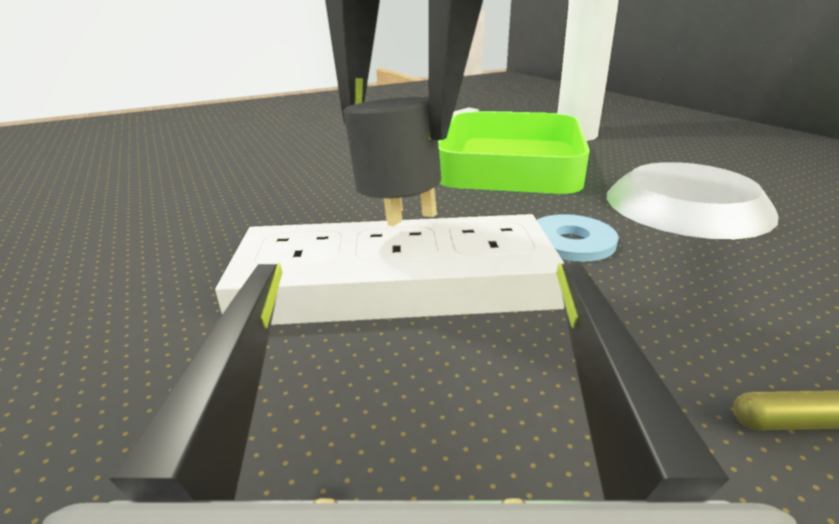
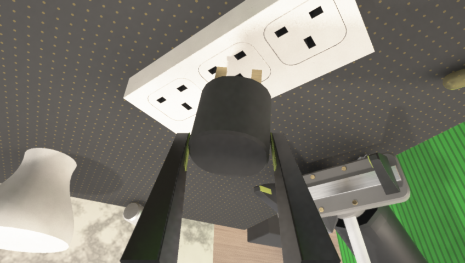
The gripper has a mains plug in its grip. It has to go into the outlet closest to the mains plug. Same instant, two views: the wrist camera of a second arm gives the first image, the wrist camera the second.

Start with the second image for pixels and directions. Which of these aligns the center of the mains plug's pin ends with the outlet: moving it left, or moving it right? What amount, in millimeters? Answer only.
left, 3 mm
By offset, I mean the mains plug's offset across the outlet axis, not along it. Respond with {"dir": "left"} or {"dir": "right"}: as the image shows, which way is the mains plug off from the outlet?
{"dir": "right"}
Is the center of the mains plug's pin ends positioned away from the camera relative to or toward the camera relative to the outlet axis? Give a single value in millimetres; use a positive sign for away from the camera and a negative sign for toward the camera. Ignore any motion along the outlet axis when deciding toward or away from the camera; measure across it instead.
-3
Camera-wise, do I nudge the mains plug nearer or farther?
farther
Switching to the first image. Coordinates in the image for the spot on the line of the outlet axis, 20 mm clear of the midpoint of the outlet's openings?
(394, 208)
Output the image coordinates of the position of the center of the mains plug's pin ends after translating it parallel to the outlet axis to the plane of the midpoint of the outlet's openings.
(403, 241)
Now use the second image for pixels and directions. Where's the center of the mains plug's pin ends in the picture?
(239, 81)
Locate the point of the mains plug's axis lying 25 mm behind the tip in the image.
(235, 109)
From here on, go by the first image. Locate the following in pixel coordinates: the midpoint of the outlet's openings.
(396, 242)
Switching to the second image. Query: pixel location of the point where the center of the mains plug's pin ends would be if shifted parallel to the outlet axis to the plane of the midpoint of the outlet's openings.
(238, 68)
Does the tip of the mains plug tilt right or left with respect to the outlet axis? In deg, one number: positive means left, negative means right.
-6
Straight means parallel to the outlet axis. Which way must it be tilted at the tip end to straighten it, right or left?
left
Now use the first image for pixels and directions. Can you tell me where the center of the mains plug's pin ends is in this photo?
(403, 219)
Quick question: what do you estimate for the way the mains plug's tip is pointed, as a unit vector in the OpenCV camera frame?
[0.10, 0.90, 0.42]
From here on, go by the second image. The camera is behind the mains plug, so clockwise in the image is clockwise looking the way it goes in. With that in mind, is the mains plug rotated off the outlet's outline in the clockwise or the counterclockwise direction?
It's rotated off in the clockwise direction.
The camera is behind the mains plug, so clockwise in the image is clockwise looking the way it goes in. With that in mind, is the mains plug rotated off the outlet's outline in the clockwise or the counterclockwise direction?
It's rotated off in the clockwise direction.
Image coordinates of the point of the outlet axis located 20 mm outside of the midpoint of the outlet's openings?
(234, 92)
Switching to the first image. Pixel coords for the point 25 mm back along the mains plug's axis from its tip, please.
(397, 173)
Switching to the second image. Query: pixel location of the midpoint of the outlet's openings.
(234, 71)
